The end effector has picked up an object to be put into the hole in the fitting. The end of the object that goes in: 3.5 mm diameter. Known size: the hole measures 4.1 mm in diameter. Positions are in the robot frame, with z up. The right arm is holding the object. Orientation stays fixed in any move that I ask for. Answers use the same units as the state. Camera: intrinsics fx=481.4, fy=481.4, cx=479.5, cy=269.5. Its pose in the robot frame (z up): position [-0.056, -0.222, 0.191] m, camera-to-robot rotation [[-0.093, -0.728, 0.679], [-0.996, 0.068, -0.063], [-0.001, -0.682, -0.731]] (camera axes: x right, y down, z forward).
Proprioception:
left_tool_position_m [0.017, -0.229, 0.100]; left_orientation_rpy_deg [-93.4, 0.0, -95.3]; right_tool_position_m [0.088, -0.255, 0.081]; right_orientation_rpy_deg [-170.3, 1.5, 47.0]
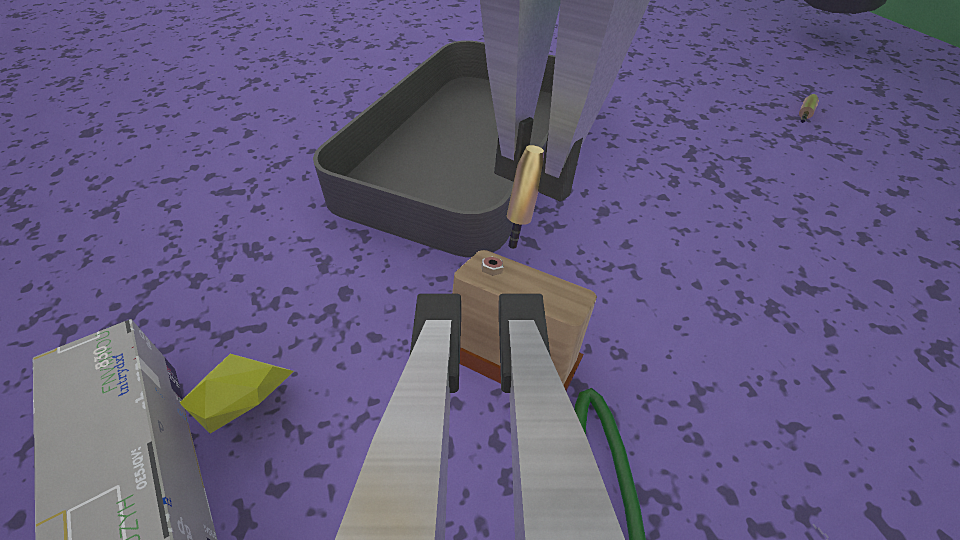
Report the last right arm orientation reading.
[-170.3, 1.5, 47.0]

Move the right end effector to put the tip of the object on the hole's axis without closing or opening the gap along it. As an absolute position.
[0.095, -0.250, 0.080]

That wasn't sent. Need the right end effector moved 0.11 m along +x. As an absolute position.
[0.198, -0.255, 0.081]
